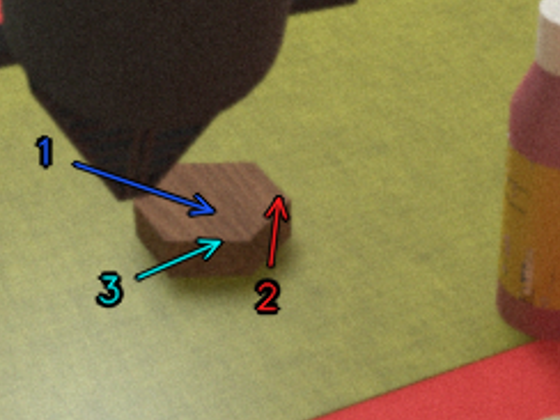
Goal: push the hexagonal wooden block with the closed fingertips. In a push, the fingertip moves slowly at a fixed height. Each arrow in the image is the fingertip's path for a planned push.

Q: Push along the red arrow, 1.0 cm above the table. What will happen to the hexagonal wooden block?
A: It slides, and turns counterclockwise by about 20° (seen from above).
